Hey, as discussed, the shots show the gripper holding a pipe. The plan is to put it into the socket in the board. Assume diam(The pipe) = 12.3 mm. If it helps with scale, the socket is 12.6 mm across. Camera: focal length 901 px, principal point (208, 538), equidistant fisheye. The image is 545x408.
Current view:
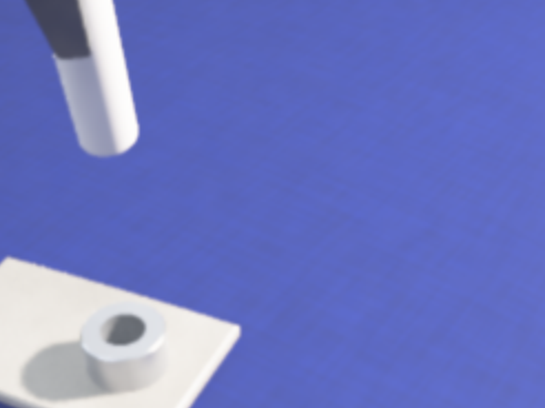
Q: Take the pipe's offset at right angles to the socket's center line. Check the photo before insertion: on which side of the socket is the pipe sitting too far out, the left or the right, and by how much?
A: The right, 3.1 mm
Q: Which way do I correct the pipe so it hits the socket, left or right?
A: left
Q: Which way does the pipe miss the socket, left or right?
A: right
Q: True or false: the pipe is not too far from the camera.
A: True
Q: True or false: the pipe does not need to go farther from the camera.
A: False
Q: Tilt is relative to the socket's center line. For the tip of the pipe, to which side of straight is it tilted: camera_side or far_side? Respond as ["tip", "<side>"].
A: ["tip", "far_side"]
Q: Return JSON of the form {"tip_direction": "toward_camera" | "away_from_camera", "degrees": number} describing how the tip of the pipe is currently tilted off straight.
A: {"tip_direction": "away_from_camera", "degrees": 20}
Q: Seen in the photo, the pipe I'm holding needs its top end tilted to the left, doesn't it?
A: No
